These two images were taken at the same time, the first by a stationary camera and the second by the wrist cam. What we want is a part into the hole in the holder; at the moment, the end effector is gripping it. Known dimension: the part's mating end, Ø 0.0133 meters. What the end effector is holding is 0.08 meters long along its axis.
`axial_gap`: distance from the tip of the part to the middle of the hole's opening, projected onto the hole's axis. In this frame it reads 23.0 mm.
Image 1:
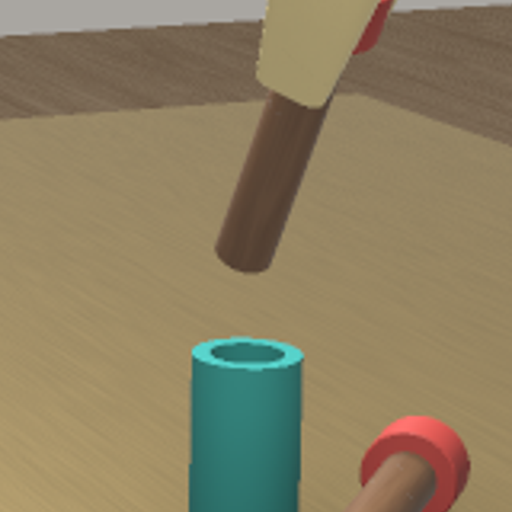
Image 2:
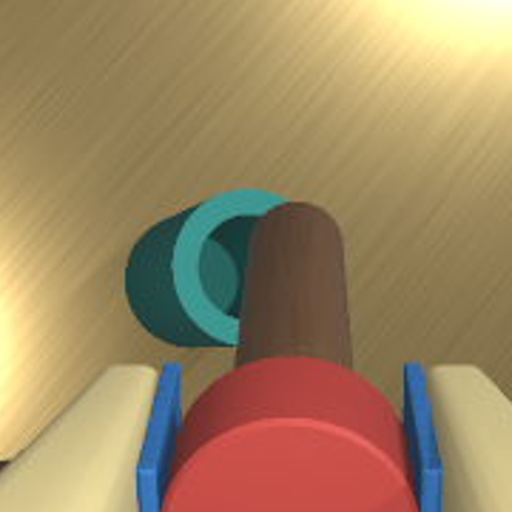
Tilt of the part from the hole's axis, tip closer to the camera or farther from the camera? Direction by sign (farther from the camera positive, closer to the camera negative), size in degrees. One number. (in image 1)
+25

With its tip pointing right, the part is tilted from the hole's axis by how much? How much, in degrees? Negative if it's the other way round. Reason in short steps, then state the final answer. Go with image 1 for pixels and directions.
Tip at [243, 253]
30 mm back along its center line: [279, 152]
If it were straight, that would be at [246, 123]
The difference has a component of 34.2 px right
At about 4.54 px/mm, that's 34.2 / 4.54 = 7.5 mm
Its rear end leans asin(7.5 / 30) = 14° that way, so its tip points left
=> -14

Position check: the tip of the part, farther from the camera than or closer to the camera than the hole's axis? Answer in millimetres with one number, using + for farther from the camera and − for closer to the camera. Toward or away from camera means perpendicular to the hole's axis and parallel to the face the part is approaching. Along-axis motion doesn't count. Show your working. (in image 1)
Image 1: tip at [243, 253], hole at [247, 353]
Image 2: tip at [296, 246], hole at [250, 267]
Let g be the gap along the axis, d the offset away from image 1's camera, and s the offset to the right in image 1
s ≈ -1.4 mm
In image 1 it looks 22.4 mm out along the axis: 0.96 g + 0.27 d = 22.4
In image 2 it looks 7.1 mm out along the axis: 0.28 g + 0.95 d + 0.15 s = 7.1
Solving: g = 23.1 mm, d = 0.9 mm
=> +0.9

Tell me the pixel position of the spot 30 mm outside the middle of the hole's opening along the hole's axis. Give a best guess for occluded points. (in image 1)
[250, 224]

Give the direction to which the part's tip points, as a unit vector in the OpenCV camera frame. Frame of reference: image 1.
[-0.19, 0.78, 0.59]

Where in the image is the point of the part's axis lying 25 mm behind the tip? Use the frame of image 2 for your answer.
[295, 309]

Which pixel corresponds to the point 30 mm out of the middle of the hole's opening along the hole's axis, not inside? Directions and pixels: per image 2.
[309, 254]

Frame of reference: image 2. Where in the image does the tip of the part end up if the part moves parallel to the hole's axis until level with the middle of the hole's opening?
[252, 257]

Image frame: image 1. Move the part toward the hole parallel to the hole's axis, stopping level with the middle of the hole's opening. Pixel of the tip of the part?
[241, 351]

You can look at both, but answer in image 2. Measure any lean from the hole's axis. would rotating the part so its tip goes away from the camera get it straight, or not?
no

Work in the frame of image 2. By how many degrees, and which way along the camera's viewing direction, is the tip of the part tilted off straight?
23° away from the camera
